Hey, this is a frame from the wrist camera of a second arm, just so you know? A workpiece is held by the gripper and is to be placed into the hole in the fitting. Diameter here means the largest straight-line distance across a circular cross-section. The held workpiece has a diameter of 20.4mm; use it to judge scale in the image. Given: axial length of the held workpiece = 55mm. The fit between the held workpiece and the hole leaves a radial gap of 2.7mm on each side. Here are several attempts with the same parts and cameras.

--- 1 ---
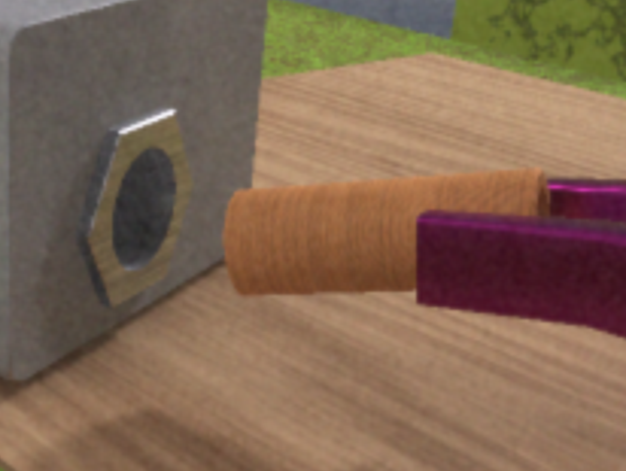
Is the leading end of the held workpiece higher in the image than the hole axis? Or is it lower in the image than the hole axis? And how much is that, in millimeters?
Lower, 2 mm
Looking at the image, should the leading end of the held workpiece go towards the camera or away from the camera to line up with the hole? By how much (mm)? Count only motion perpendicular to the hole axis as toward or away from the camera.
Away, 5 mm
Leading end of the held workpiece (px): (243, 243)

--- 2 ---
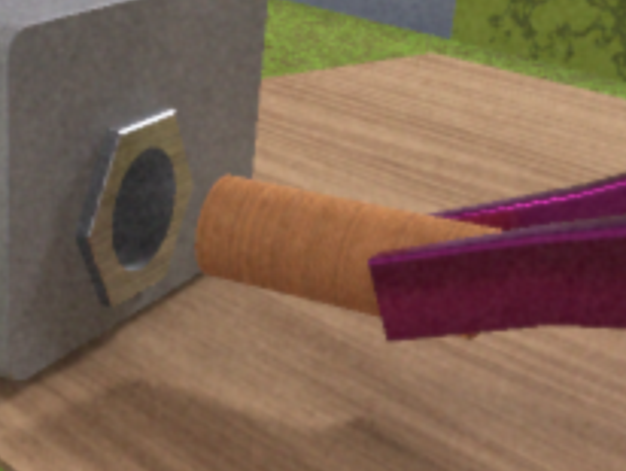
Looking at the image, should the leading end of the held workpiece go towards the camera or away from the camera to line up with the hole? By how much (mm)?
Towards, 3 mm
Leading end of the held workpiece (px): (219, 225)

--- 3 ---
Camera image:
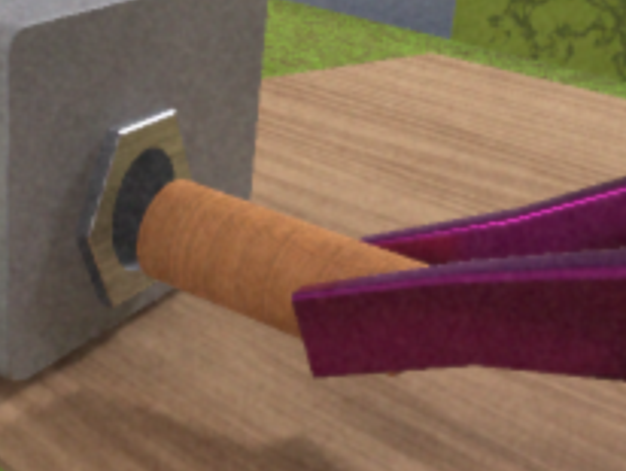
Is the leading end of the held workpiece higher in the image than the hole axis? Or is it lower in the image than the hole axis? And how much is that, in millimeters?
Lower, 3 mm
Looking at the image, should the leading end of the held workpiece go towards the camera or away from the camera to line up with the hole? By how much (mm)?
Away, 6 mm
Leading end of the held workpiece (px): (169, 229)

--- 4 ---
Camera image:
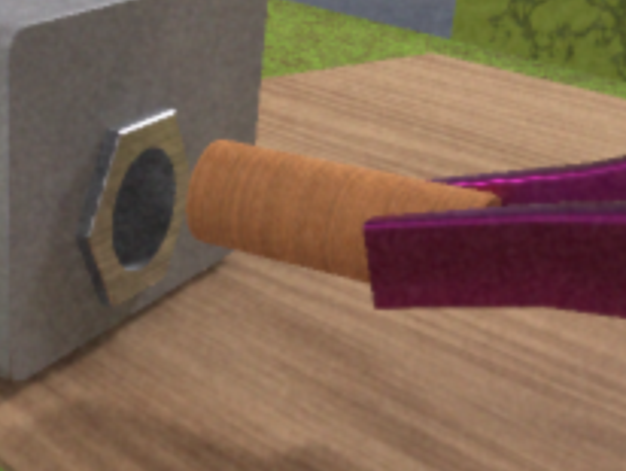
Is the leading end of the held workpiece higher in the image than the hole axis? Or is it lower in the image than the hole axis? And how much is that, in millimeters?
Higher, 6 mm
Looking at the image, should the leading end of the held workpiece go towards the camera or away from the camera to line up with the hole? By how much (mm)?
Away, 2 mm
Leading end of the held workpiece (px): (213, 191)

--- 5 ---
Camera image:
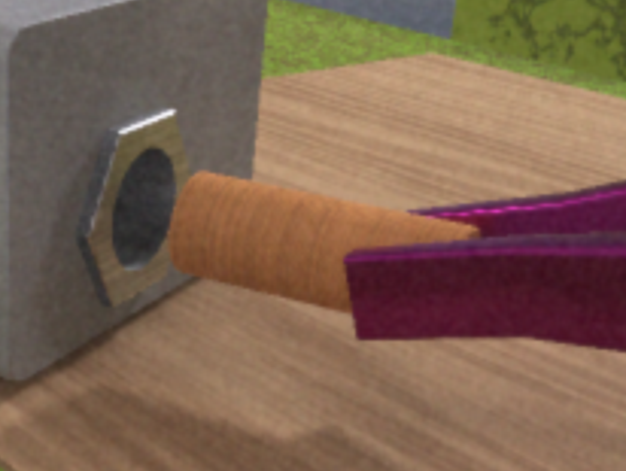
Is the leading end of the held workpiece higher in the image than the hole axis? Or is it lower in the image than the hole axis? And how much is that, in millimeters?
0 mm
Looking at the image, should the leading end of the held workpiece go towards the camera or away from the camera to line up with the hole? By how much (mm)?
Away, 2 mm
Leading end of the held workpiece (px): (194, 222)

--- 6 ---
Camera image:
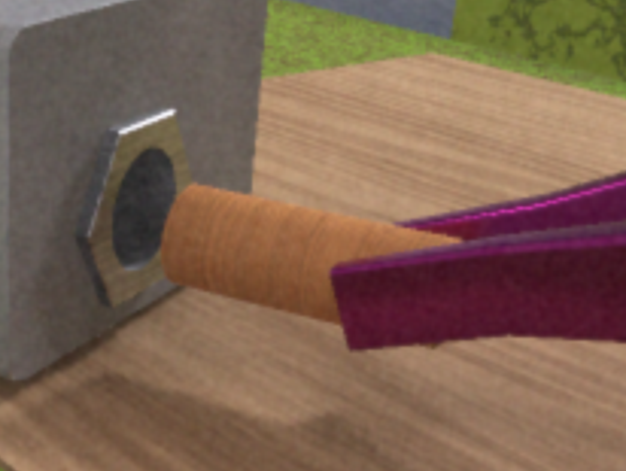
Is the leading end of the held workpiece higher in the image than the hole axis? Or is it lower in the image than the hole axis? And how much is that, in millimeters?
Lower, 3 mm
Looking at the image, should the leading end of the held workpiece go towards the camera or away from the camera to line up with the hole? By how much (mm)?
0 mm
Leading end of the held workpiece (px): (186, 234)
